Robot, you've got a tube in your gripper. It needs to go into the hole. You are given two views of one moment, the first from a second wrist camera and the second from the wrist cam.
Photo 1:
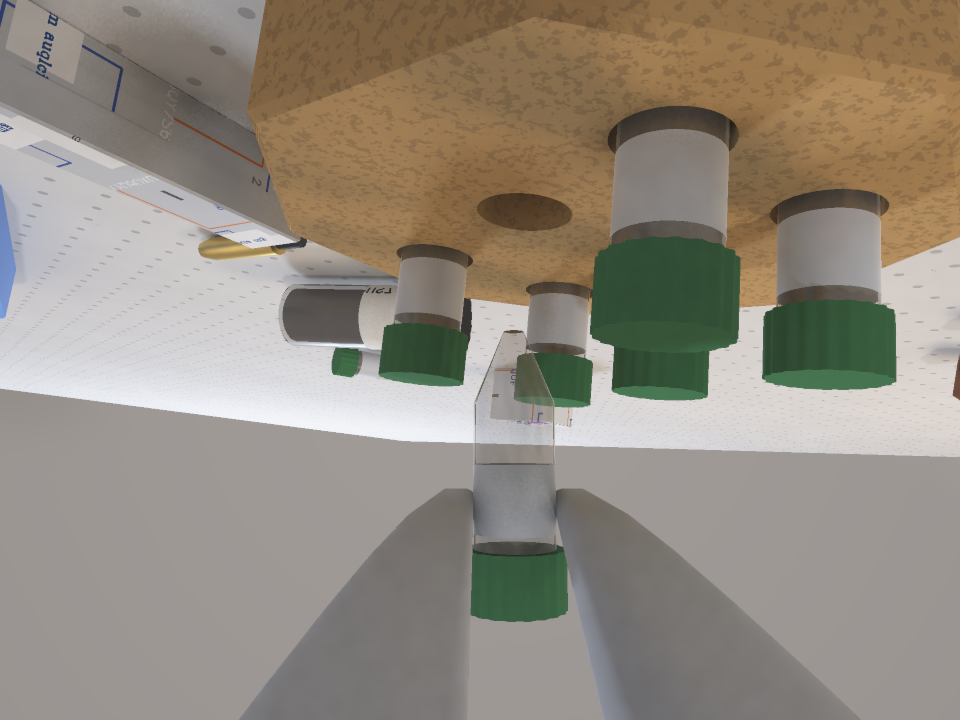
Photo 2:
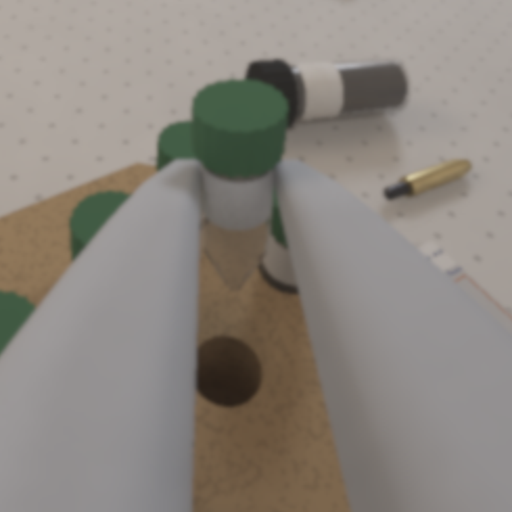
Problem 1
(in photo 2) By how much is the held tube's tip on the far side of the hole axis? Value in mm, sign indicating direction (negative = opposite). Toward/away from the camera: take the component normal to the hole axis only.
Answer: +8.4
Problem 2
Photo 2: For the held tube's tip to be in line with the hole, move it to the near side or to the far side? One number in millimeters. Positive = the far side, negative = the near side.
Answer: -8.4
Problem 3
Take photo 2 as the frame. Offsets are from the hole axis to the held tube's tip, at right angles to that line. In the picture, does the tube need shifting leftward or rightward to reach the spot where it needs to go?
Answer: It needs shifting rightward.
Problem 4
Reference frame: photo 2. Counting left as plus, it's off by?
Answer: 1.8 mm
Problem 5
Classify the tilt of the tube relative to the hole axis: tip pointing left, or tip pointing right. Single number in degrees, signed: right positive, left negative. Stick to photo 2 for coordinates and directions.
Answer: +6
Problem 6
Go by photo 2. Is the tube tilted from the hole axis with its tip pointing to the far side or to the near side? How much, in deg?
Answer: 2° to the near side
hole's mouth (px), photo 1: [524, 213]
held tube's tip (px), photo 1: [513, 331]
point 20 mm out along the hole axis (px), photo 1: [515, 311]
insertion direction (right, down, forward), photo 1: [0.09, -0.98, 0.18]
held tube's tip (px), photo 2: [234, 284]
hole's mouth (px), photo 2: [226, 369]
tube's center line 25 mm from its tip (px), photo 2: [236, 209]
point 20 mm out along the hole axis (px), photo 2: [235, 321]
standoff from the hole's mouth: 22.1 mm
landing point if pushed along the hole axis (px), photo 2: [224, 338]
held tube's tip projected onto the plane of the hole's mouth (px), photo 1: [522, 228]
